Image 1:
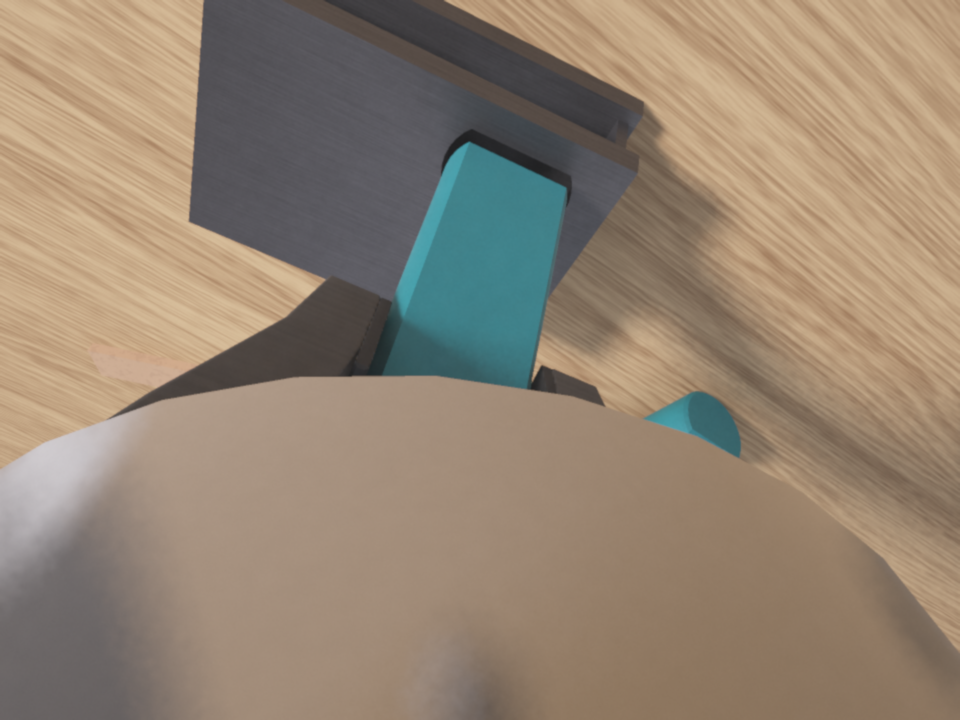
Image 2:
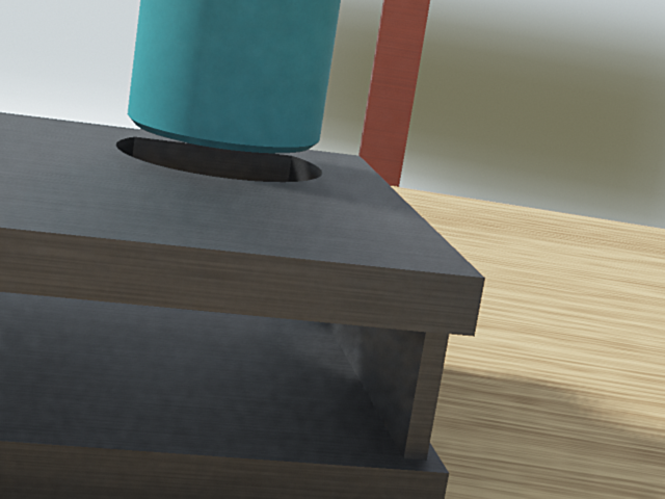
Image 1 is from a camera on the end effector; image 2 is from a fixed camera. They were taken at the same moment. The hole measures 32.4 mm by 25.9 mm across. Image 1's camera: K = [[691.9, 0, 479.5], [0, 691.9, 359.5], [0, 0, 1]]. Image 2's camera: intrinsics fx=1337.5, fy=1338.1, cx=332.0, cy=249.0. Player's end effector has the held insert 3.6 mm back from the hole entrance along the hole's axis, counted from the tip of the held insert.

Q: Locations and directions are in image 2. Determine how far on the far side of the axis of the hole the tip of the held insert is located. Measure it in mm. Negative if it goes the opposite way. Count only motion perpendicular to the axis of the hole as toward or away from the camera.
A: 1
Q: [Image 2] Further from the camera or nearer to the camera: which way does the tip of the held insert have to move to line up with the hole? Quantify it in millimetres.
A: nearer, 1 mm
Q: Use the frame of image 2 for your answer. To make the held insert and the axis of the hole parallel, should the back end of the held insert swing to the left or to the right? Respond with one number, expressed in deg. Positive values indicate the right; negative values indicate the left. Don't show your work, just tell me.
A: 0
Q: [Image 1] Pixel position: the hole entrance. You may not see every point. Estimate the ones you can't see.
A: (505, 183)
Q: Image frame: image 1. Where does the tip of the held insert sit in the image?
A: (504, 189)
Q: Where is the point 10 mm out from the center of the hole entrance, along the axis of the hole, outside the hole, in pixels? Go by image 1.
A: (498, 208)
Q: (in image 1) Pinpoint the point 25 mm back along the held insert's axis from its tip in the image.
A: (484, 257)
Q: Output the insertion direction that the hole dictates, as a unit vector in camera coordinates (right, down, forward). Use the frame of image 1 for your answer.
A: [0.19, -0.75, 0.63]
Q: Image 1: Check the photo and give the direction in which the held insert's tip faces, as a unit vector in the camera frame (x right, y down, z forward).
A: [0.20, -0.75, 0.63]
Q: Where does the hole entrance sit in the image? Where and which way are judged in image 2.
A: (220, 157)
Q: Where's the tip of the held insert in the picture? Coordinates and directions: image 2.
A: (223, 133)
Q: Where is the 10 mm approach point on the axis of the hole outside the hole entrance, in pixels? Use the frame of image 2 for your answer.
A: (228, 94)
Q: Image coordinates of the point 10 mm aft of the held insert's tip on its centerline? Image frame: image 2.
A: (231, 70)
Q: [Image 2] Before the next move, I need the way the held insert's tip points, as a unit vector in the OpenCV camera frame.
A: [-0.15, 0.96, 0.23]
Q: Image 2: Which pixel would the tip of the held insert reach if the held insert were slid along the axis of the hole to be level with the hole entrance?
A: (220, 156)
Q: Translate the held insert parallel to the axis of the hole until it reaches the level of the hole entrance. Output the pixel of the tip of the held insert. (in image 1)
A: (507, 180)
